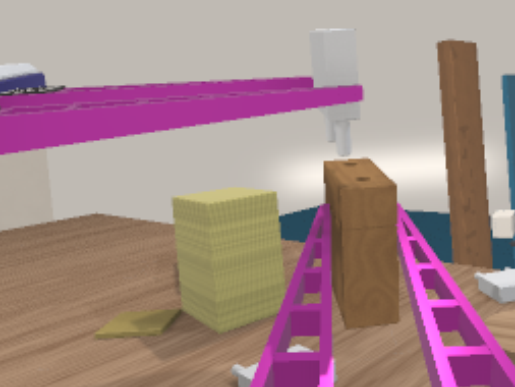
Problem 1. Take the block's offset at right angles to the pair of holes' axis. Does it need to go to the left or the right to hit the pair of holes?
right
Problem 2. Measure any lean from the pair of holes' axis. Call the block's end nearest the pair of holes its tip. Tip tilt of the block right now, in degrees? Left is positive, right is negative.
-2°
